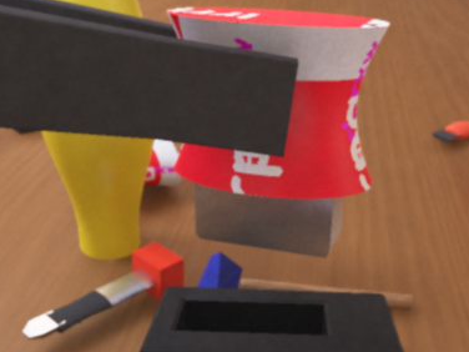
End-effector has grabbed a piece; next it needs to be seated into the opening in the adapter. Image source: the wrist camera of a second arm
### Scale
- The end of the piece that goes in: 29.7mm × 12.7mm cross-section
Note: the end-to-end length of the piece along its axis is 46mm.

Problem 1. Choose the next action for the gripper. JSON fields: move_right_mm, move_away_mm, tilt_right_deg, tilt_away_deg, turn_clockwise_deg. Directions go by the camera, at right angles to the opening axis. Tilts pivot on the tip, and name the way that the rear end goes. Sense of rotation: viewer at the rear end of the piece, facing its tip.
{"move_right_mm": -3.1, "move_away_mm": -5.8, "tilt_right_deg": 0, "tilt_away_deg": 4, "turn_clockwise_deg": -15}
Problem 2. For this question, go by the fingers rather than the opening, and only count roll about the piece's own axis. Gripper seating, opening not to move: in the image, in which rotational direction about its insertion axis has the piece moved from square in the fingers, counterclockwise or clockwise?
Clockwise
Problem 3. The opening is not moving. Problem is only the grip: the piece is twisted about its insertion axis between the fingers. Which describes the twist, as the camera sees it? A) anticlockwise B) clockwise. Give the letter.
B
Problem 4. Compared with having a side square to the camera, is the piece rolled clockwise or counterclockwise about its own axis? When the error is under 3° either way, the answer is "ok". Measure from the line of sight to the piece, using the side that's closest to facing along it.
Clockwise
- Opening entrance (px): [253, 314]
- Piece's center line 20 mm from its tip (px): [271, 149]
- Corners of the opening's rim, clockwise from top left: [185, 297], [324, 301], [328, 333], [174, 328]
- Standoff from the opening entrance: 16 mm
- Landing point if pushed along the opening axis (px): [267, 303]
